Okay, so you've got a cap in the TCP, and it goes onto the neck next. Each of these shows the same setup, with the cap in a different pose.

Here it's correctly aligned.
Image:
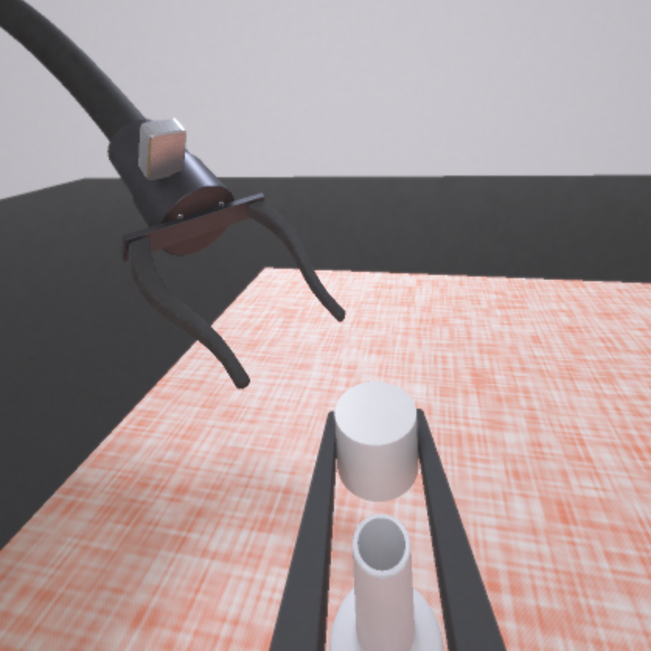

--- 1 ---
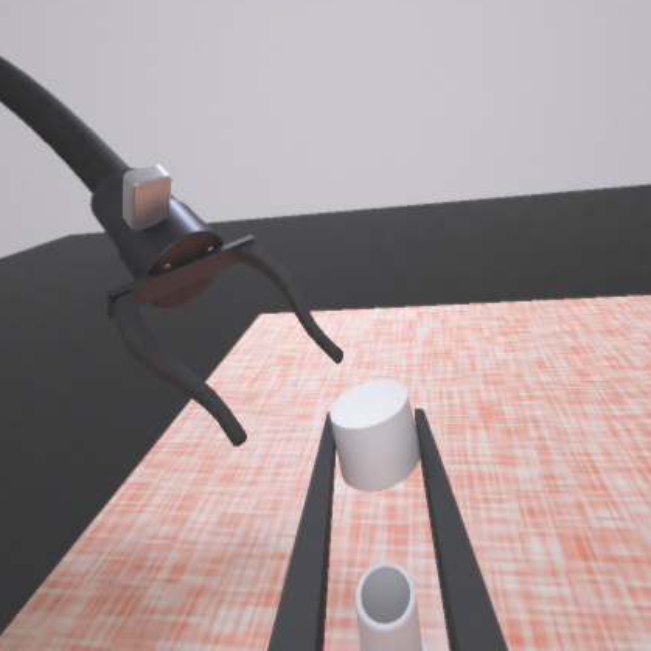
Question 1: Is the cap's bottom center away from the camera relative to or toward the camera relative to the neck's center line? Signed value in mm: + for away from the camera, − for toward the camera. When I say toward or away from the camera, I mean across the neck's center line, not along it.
0

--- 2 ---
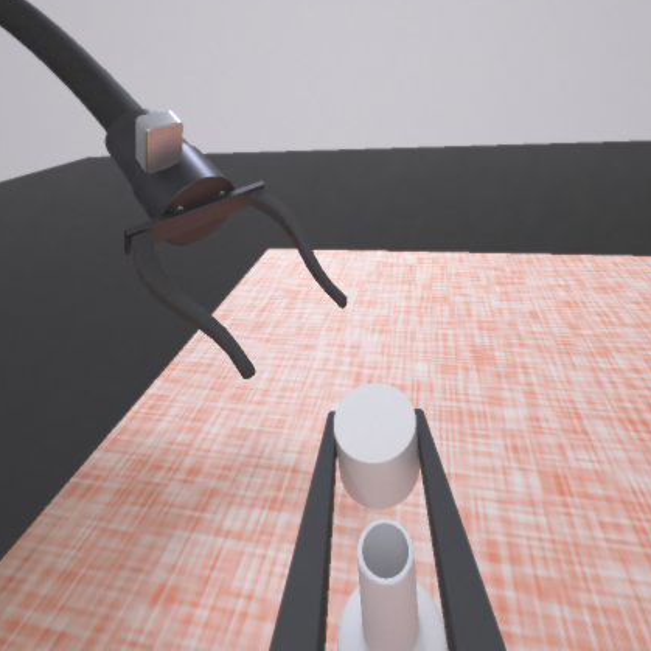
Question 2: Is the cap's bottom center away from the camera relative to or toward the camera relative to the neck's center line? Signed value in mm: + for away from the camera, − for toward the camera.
0

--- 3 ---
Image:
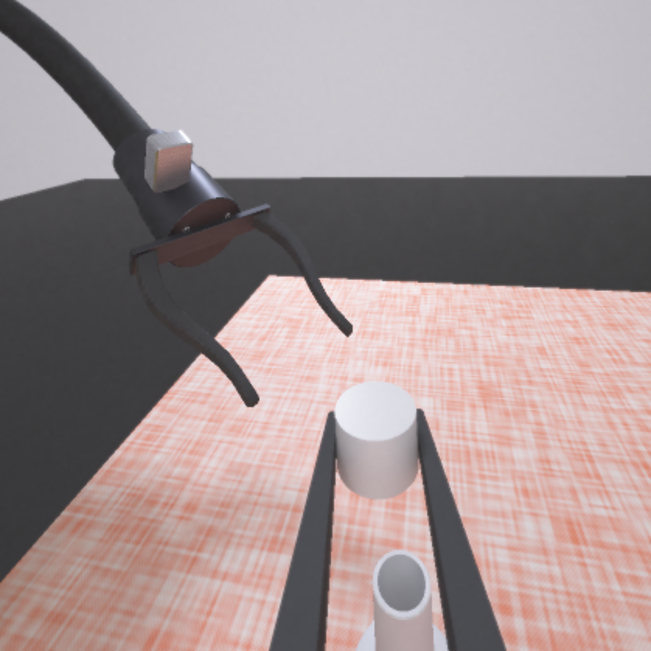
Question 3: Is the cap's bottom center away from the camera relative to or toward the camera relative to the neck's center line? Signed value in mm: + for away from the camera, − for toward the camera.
-1

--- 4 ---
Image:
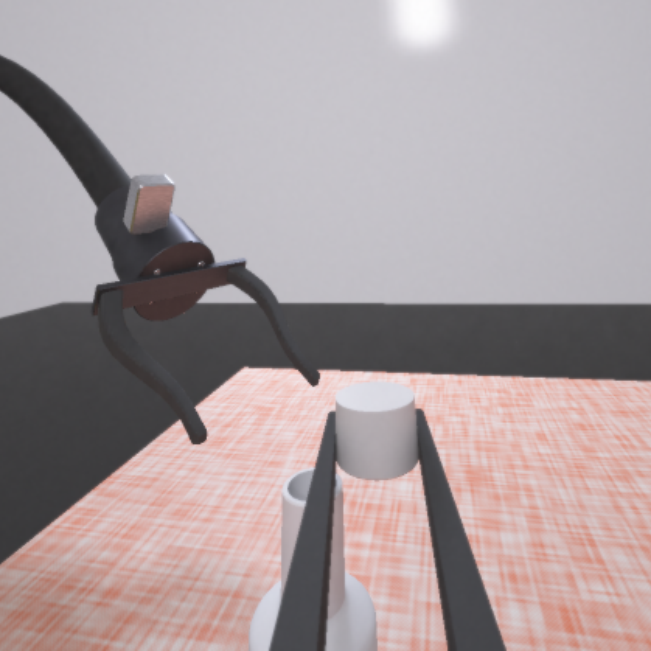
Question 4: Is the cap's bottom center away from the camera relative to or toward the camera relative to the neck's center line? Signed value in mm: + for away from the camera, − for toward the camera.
1

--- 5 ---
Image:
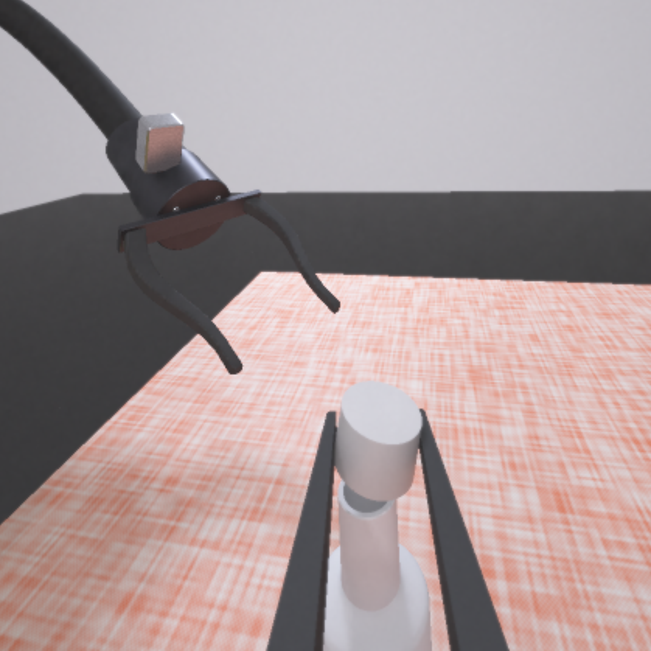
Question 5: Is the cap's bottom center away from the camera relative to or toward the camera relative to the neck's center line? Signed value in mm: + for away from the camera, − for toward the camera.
0

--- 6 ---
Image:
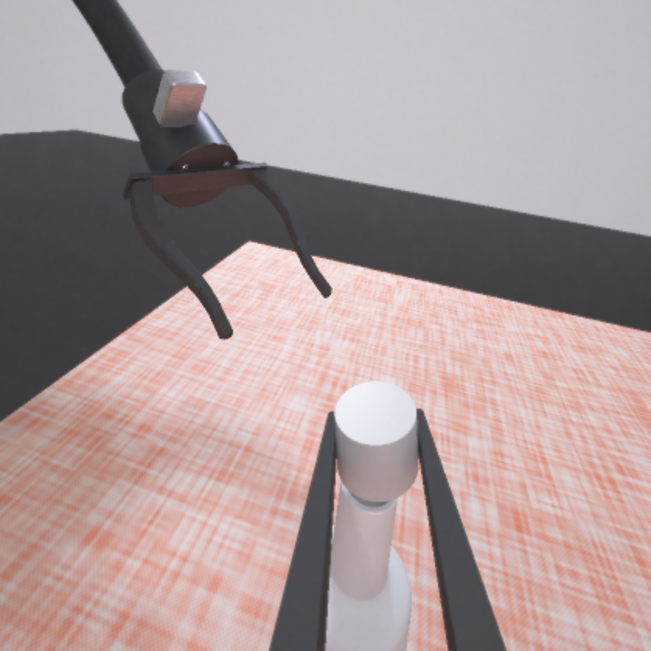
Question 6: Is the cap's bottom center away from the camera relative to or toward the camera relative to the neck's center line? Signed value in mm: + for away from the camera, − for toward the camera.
-1

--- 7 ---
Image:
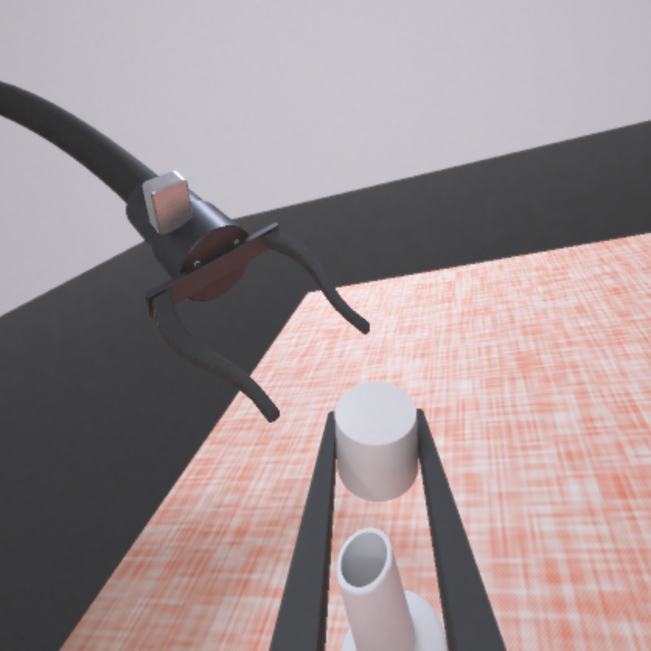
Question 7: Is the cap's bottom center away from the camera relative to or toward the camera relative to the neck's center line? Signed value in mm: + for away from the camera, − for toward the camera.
-2
